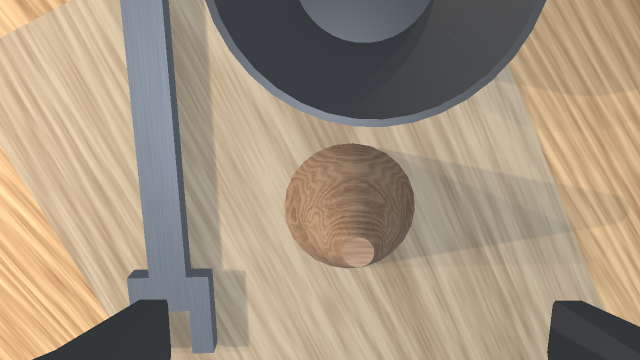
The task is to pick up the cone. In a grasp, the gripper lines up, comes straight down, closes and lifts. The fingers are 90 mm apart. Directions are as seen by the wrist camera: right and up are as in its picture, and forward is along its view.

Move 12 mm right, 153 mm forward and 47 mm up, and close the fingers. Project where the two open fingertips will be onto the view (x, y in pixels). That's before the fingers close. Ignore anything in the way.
(275, 156) and (446, 156)

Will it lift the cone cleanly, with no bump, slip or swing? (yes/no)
no

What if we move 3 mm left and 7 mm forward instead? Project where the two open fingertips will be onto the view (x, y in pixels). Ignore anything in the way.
(164, 319) and (524, 320)

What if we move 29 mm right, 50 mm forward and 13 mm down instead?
(301, 325) and (571, 326)

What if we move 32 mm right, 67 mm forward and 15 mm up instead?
(311, 235) and (558, 236)

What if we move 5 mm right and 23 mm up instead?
(190, 229) and (571, 230)
